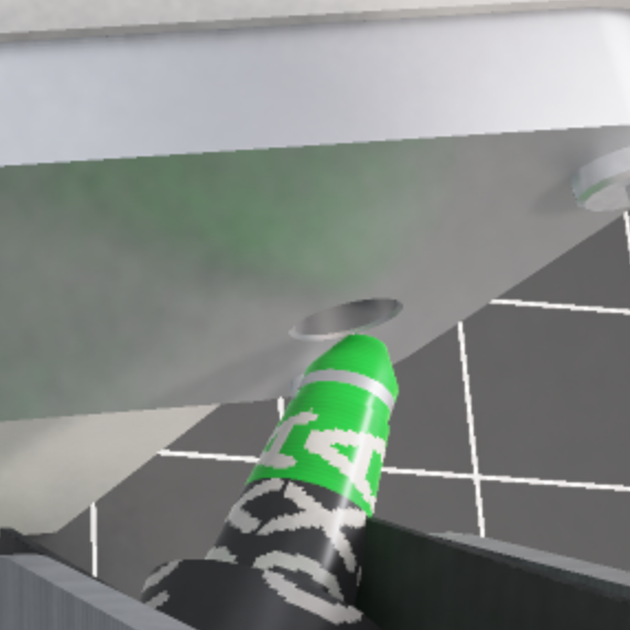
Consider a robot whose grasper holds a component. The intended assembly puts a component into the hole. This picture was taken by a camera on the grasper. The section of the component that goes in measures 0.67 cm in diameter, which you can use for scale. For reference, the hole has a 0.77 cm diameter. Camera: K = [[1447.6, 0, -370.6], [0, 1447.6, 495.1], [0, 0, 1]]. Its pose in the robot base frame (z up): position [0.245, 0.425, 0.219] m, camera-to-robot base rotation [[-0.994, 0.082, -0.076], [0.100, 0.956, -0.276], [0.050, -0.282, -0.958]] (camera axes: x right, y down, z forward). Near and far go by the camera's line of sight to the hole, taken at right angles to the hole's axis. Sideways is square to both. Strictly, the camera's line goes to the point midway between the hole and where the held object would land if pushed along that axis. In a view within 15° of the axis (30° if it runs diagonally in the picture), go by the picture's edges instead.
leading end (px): (363, 346)
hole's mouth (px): (345, 320)
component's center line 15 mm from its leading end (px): (304, 509)
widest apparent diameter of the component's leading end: 47 px
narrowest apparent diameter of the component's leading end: 23 px
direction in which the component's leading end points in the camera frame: [0.44, -0.85, 0.29]
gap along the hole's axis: 3 mm
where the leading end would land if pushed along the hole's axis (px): (355, 312)
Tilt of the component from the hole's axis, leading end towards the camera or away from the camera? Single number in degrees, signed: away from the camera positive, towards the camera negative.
20
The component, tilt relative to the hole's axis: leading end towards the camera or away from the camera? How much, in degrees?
20 deg away
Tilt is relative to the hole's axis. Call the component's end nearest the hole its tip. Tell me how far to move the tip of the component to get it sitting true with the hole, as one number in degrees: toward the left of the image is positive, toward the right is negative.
26°
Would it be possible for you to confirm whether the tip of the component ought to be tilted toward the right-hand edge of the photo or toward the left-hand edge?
It ought to be tilted toward the left-hand edge.
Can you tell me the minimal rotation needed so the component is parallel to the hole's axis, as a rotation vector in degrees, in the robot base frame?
[-1, 0, 32]
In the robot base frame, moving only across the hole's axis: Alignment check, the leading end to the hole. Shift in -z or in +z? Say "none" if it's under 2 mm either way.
none
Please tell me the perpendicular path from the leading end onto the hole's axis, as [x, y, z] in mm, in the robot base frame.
[0.0, 0.0, -1.4]
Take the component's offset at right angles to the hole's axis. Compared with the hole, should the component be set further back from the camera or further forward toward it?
Further back
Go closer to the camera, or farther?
Farther.
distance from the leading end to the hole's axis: 1 mm
